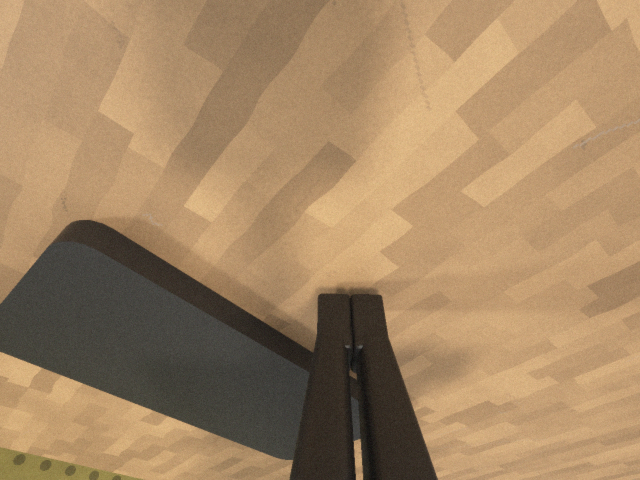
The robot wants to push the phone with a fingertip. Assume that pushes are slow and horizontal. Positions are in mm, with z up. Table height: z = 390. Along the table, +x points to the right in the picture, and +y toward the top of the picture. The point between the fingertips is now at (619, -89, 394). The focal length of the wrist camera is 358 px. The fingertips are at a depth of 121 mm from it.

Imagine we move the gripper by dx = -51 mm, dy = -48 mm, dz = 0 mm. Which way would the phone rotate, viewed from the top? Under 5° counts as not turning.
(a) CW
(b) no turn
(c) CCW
b

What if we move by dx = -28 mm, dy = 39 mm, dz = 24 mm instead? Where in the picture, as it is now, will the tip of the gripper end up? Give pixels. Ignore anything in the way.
(234, 278)

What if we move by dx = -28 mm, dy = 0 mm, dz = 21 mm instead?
(256, 364)

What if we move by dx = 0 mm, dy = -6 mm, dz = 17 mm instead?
(350, 362)
